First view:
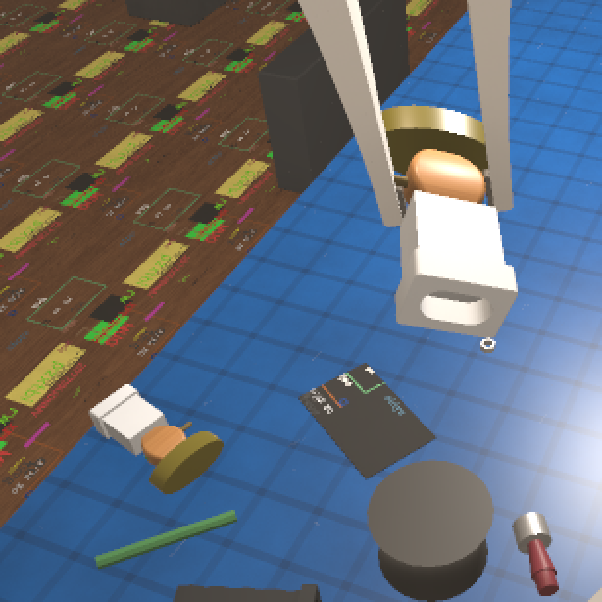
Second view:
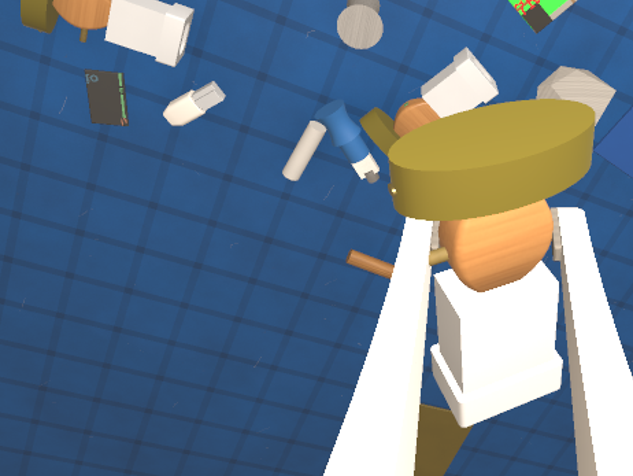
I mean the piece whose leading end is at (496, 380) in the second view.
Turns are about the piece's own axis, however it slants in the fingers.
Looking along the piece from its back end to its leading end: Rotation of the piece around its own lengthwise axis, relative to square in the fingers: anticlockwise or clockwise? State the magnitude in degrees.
anticlockwise, 25.8°
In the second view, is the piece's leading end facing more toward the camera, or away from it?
away
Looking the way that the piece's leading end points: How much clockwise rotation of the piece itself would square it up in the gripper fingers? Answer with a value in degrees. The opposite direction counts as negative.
25.8
